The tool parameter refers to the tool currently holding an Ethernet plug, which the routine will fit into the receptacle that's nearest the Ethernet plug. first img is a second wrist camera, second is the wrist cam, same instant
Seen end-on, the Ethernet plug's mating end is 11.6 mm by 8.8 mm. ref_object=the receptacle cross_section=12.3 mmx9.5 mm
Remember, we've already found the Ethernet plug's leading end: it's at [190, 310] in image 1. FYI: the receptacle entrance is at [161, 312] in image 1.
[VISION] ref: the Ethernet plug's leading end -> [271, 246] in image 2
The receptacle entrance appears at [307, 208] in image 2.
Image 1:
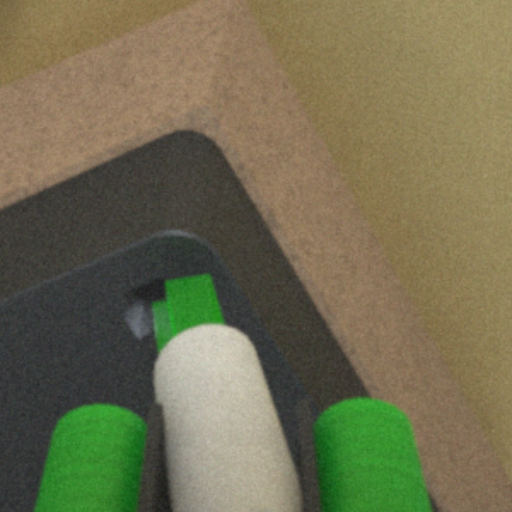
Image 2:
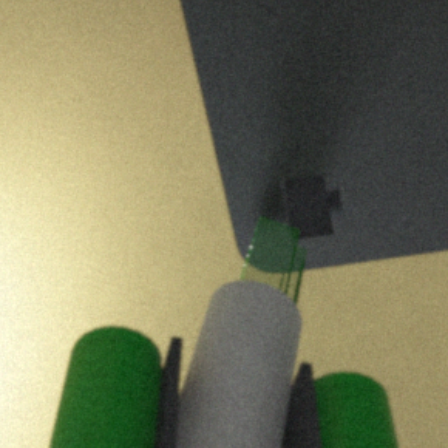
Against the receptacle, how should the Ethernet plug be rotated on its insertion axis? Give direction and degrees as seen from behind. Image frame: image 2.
Anticlockwise 25°
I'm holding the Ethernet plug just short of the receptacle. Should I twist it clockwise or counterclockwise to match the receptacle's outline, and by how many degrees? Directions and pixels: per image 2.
Counterclockwise, 25 degrees.
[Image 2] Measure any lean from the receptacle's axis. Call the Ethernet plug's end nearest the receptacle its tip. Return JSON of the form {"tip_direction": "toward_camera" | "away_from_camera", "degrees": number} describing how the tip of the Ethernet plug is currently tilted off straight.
{"tip_direction": "toward_camera", "degrees": 2}
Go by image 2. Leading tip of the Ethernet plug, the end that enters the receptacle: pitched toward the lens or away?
Toward the lens
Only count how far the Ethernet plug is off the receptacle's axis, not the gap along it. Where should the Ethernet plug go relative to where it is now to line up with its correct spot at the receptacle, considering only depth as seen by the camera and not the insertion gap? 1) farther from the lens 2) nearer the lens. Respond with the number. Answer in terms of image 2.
2
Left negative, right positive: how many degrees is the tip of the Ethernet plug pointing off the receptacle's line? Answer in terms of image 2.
13°
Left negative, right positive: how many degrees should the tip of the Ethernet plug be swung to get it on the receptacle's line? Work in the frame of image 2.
-13°
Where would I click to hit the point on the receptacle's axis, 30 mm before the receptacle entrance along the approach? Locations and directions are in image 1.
[141, 484]
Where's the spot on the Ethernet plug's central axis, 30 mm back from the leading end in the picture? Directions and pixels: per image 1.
[227, 465]
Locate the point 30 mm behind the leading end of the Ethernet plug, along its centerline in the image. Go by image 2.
[229, 413]
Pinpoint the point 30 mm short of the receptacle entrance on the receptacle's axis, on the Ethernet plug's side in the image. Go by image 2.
[327, 355]
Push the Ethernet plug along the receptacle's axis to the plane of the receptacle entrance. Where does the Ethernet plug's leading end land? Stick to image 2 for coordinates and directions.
[269, 225]
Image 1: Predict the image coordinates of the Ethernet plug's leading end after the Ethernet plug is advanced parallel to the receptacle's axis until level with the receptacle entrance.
[191, 286]
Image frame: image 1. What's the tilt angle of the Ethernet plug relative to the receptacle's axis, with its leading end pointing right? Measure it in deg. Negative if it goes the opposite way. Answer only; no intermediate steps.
-11
